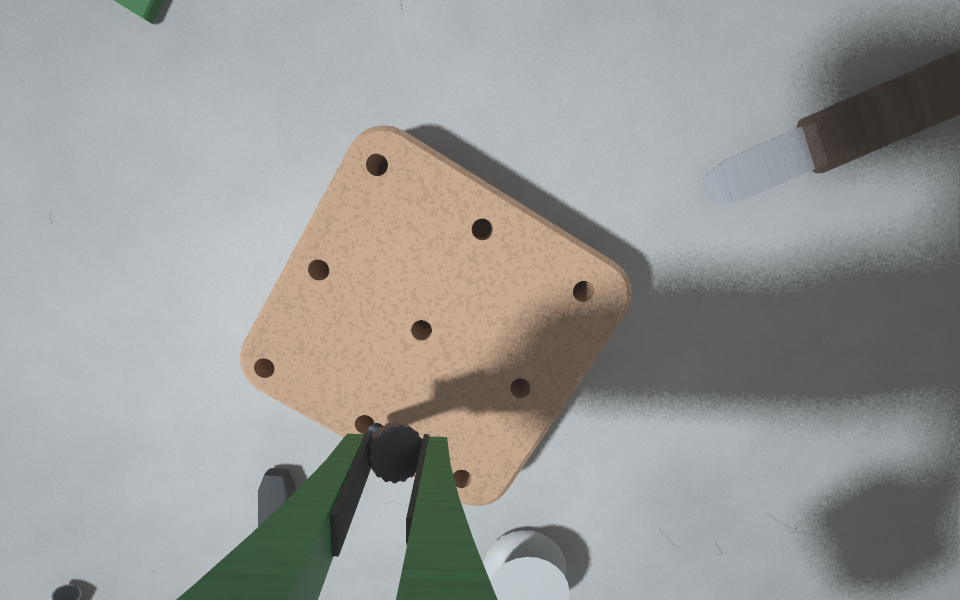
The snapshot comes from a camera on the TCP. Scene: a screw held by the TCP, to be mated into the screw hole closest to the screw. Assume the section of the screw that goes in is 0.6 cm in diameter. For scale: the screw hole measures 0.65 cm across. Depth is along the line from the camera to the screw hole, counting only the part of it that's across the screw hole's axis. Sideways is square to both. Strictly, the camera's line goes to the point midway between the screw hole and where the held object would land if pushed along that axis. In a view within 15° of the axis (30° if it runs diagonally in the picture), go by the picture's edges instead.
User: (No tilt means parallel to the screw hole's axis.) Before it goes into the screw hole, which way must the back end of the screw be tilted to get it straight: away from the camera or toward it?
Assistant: The back end must be tilted 22° away from the camera.
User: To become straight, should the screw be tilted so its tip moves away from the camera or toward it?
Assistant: It should be tilted so its tip moves toward the camera.
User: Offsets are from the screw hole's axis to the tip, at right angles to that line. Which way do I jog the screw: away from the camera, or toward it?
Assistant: away
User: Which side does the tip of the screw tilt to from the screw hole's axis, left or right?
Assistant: Left
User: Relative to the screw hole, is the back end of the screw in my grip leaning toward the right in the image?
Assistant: Yes
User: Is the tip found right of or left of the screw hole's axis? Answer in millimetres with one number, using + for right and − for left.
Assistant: 4
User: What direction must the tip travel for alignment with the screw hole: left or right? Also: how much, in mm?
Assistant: Left, 4 mm
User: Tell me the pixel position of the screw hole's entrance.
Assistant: (364, 424)
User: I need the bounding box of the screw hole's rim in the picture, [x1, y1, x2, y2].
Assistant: [354, 415, 374, 434]
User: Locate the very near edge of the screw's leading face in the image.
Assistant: (379, 423)
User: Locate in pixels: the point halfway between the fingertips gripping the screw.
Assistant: (397, 449)
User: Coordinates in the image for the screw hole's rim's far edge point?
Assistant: (360, 433)
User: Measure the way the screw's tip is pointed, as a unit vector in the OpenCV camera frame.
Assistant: [-0.38, 0.07, 0.92]
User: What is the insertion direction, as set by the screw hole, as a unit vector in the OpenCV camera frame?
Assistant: [0.00, -0.17, 0.99]
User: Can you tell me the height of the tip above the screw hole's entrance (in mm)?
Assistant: 6 mm
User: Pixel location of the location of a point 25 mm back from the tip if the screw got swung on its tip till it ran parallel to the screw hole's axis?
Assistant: (355, 474)
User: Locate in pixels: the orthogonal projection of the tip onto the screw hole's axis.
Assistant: (360, 433)
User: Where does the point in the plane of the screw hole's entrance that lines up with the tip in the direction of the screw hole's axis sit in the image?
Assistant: (379, 424)
